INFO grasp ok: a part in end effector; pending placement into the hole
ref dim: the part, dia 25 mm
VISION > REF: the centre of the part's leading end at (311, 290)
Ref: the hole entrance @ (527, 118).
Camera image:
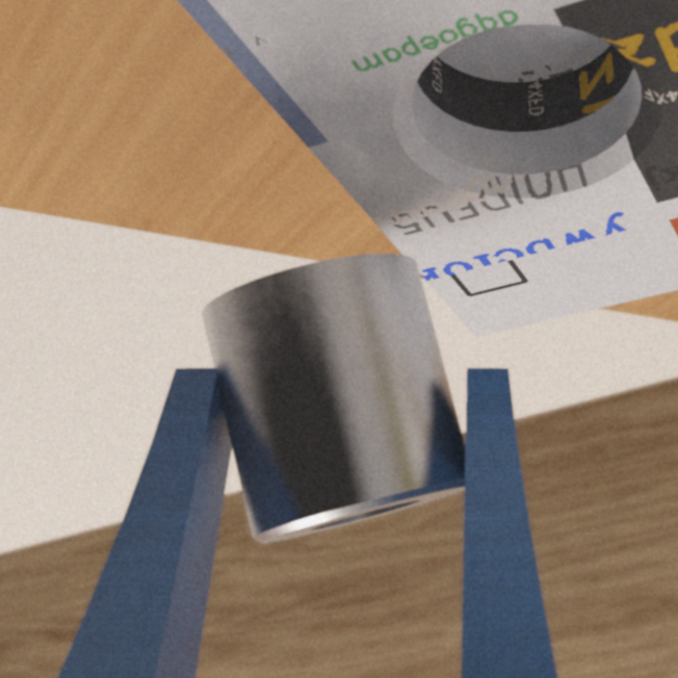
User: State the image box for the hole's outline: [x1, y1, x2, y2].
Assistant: [411, 38, 642, 187]
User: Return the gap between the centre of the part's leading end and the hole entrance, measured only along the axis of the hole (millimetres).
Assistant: 12.0 mm
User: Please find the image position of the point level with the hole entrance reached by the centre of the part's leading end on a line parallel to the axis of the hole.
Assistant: (315, 205)
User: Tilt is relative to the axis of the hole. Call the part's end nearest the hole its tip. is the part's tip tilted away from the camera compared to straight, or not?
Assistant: no
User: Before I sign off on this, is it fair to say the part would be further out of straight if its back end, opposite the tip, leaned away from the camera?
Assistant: Yes
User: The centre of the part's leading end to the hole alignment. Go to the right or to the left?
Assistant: right
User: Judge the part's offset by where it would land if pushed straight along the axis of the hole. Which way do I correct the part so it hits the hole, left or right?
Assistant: right
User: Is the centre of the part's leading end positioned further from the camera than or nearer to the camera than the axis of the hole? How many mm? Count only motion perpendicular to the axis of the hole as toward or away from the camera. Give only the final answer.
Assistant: further, 16.4 mm
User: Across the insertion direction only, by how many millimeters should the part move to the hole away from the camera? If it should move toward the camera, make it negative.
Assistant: -16.4 mm
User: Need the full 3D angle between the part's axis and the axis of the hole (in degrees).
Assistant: 24 degrees
